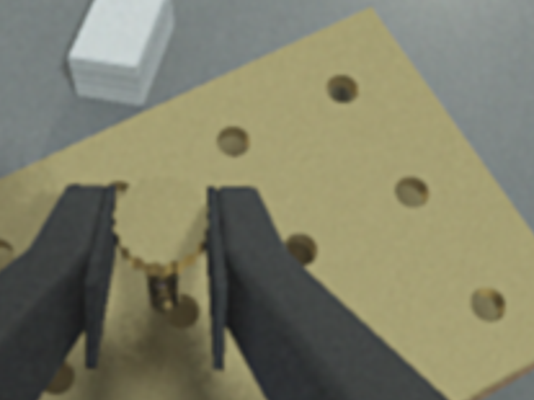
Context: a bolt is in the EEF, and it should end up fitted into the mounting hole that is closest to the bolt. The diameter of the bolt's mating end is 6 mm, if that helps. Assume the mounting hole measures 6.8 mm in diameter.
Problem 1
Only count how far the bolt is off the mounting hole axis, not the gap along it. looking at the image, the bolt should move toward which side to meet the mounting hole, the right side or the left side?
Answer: the right side
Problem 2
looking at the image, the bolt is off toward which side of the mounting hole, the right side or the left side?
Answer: the left side
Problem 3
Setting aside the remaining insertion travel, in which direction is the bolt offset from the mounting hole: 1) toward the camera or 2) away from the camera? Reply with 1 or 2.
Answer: 2
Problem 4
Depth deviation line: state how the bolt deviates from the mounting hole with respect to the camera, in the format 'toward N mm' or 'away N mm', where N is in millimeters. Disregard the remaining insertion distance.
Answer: away 1 mm
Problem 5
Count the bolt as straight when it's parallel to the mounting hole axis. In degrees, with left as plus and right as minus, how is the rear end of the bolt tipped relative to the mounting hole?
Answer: +2°
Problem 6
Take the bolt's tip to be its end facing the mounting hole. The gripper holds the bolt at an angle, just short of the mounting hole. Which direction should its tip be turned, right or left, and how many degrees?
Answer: Left, 2 degrees
